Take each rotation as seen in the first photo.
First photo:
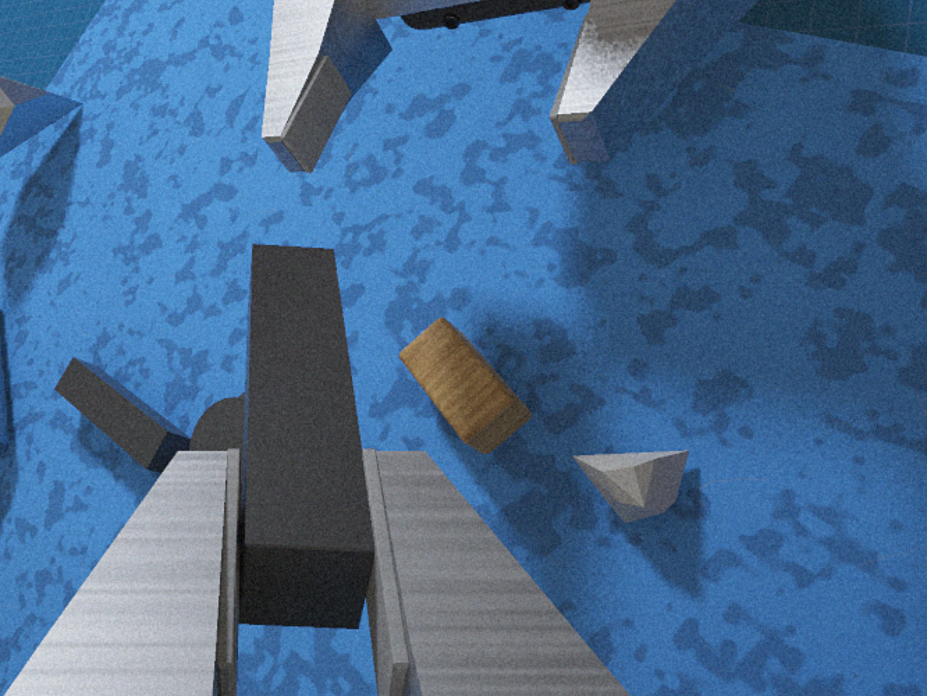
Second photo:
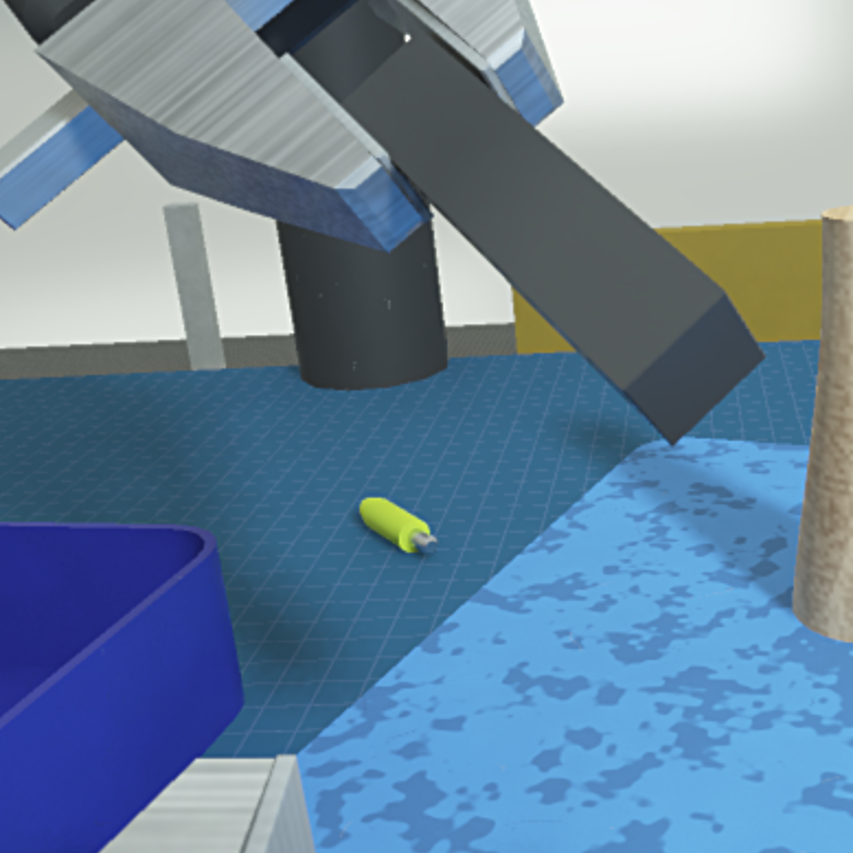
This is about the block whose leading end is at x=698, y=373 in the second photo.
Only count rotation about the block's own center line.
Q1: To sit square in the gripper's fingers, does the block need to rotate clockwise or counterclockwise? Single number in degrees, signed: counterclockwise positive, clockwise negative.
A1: 4
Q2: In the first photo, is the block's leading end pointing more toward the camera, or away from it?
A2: away
